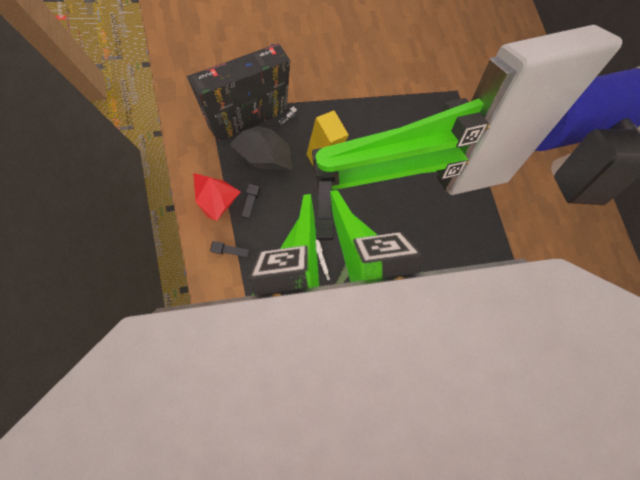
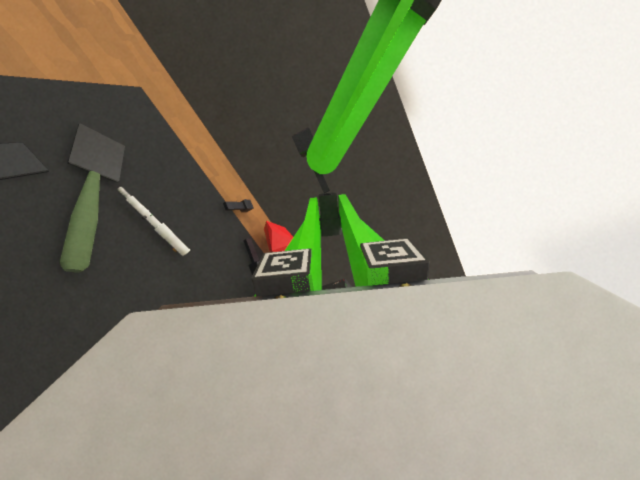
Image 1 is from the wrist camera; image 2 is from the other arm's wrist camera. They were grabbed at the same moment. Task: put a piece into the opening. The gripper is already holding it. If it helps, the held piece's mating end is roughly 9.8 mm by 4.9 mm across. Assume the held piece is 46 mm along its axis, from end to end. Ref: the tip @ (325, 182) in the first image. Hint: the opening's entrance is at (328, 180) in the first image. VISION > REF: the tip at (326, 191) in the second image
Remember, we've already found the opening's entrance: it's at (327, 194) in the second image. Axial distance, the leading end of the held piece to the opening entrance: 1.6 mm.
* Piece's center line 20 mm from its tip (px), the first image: (324, 206)
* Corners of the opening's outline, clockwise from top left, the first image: (321, 179), (334, 177), (334, 182), (321, 183)
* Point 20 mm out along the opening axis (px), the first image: (330, 200)
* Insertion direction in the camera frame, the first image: [-0.08, -0.86, 0.50]
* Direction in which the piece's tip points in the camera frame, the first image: [0.03, -0.98, 0.19]
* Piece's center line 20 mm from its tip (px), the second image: (315, 166)
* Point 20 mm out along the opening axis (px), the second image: (324, 166)
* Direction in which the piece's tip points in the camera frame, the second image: [0.41, 0.90, 0.12]
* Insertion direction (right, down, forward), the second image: [0.11, 0.95, 0.28]
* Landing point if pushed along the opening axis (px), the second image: (327, 193)
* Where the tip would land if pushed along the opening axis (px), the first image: (325, 181)

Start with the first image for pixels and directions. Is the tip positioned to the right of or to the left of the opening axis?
Left

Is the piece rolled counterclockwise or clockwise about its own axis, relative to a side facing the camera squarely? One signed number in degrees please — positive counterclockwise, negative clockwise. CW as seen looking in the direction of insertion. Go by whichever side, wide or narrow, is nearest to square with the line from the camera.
3.9

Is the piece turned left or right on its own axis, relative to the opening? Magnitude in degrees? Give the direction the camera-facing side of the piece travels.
Right, 0.8°

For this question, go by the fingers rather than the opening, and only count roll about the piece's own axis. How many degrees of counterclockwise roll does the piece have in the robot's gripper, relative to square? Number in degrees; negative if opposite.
1.9

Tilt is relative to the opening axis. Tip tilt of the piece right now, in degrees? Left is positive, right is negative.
-8.2°

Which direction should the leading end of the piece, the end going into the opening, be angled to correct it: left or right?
left

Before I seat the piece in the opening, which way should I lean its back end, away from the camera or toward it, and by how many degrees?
Toward the camera, by 18.2 degrees.

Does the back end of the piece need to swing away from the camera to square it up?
No
